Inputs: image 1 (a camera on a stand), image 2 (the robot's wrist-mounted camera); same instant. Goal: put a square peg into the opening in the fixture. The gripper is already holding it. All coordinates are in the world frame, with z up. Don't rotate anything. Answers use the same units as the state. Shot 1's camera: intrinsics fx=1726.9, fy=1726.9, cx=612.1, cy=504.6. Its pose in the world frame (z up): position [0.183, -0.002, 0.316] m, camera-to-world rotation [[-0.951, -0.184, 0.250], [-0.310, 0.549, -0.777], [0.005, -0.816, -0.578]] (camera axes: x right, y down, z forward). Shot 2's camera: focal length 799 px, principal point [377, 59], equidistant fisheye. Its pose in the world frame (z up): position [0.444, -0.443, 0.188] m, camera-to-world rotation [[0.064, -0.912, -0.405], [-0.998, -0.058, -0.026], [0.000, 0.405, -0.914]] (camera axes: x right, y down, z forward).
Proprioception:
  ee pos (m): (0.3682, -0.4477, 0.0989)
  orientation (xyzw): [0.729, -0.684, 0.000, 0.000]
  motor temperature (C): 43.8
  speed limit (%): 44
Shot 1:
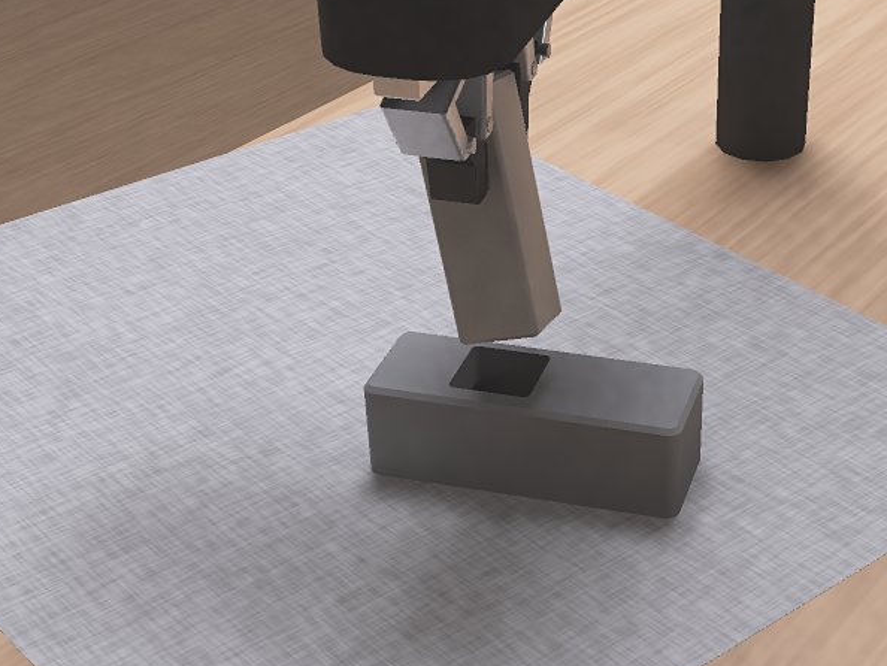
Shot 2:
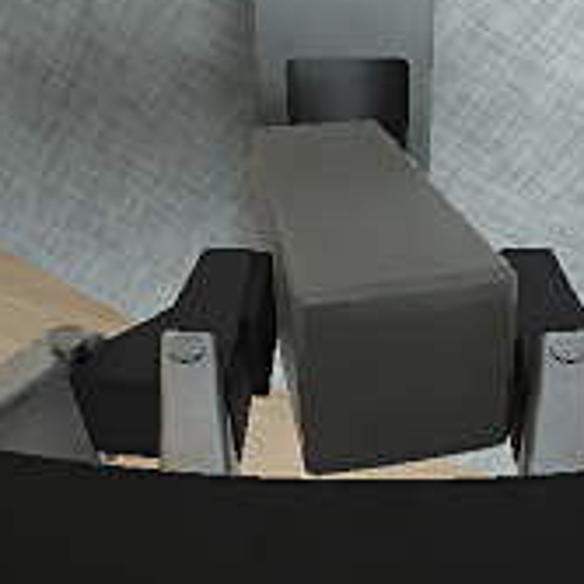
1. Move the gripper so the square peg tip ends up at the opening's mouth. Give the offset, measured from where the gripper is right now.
(0.0066, -0.0053, -0.0190)
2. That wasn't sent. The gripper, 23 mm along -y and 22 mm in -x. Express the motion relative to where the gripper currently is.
(-0.0220, -0.0230, 0.0000)
